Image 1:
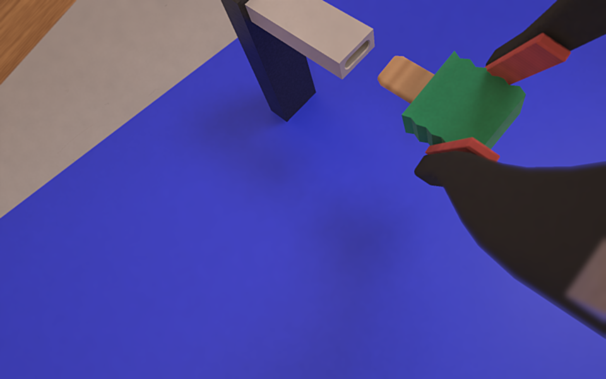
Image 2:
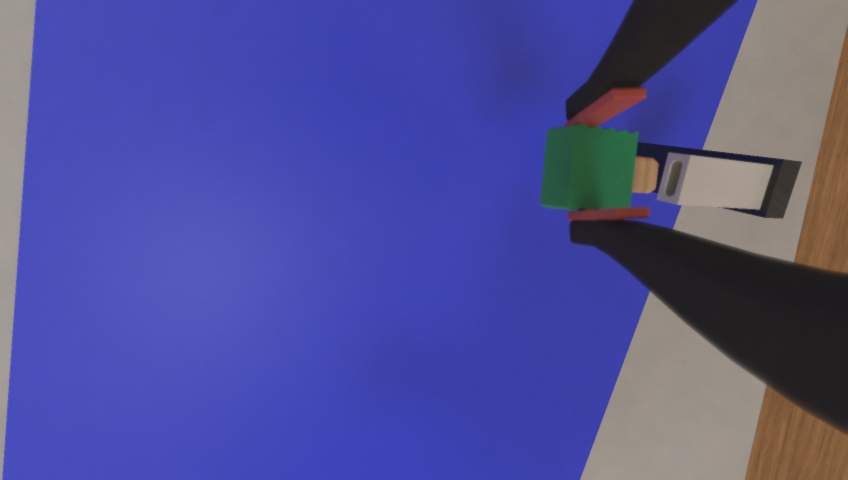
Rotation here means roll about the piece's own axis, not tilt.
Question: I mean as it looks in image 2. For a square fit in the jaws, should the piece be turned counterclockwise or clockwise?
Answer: Counterclockwise
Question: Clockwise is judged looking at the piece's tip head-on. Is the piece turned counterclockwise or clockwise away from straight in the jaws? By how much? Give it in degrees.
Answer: Counterclockwise, 6 degrees
